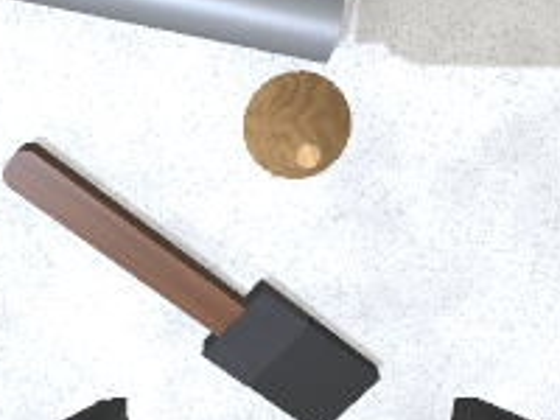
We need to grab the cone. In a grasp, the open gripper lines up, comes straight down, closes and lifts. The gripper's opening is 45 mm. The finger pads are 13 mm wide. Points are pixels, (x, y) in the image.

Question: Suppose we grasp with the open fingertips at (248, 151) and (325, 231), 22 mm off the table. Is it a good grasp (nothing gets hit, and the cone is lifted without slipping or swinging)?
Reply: No
